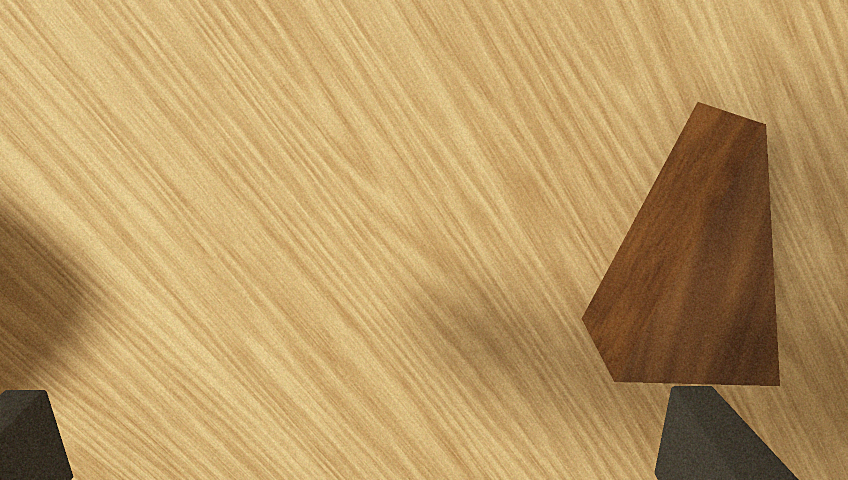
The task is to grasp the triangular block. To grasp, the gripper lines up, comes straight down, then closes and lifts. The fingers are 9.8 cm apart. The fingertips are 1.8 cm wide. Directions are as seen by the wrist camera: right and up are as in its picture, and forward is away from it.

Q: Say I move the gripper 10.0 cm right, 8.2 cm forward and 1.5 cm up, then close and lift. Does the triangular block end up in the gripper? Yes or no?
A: Yes

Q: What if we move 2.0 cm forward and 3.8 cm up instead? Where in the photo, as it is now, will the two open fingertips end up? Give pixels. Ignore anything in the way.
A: (126, 207) and (619, 205)

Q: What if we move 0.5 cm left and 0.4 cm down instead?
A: (31, 457) and (633, 454)

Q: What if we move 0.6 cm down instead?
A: (60, 471) and (662, 468)

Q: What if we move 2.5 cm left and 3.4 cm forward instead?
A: (46, 383) and (487, 380)

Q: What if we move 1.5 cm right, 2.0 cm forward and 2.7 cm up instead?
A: (202, 262) and (695, 260)

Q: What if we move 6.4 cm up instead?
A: (60, 42) and (662, 40)

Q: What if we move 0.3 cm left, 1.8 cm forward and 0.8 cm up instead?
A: (106, 363) and (609, 360)
